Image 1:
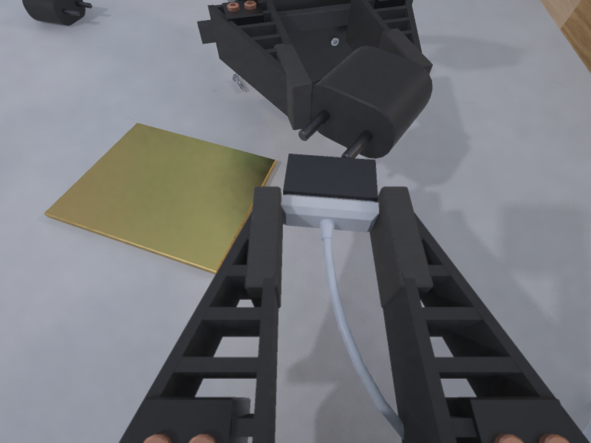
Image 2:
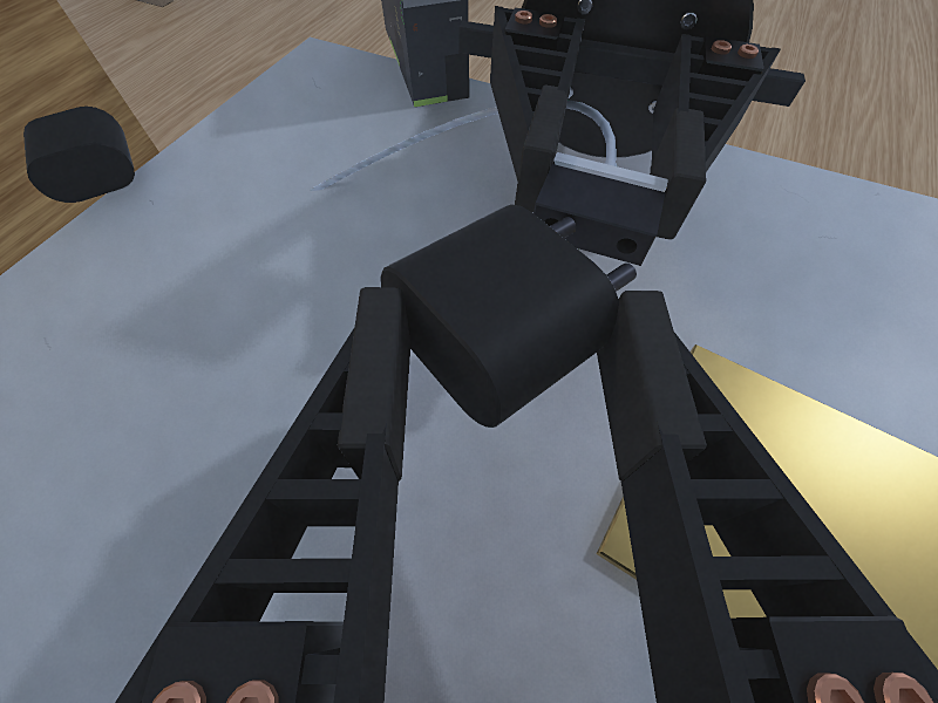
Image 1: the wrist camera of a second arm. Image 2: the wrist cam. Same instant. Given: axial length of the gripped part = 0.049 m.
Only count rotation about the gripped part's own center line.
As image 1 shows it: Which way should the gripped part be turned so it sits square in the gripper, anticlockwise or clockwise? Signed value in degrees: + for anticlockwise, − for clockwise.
-2
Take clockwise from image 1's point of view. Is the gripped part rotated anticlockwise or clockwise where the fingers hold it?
Anticlockwise
